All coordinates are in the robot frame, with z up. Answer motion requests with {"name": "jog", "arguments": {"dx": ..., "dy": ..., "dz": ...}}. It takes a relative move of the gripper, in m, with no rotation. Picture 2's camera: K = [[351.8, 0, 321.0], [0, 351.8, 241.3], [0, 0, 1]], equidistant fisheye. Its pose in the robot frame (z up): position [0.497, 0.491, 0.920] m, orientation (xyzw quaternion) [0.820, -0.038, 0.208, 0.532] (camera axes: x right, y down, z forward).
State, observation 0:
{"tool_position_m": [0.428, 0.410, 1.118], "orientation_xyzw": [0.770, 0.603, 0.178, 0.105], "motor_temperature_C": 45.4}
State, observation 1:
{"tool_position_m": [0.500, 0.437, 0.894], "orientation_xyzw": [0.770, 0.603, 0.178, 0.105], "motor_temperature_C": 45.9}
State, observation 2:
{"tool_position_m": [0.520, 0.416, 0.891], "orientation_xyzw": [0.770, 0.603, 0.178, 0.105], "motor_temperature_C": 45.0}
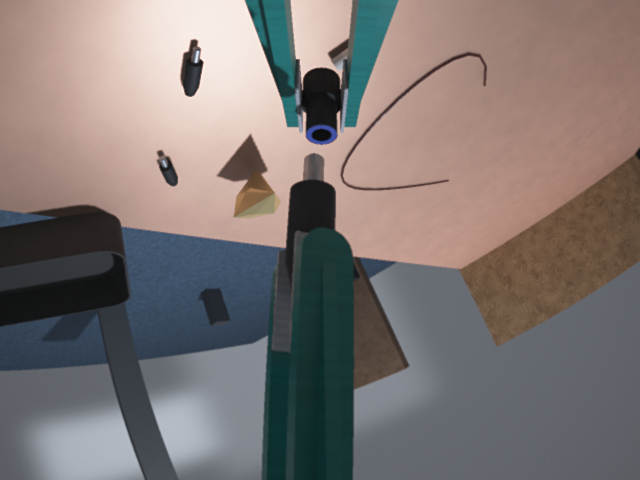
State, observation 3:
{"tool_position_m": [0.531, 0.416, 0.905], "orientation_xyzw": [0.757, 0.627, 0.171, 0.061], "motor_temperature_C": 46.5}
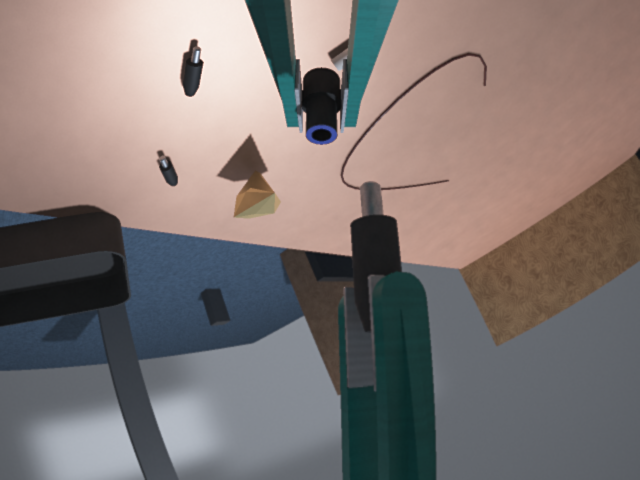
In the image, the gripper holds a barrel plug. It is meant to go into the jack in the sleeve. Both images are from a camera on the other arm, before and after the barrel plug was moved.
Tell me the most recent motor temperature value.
46.5 C
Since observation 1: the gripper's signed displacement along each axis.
[0.031, -0.021, 0.011]
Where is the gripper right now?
[0.531, 0.416, 0.905]
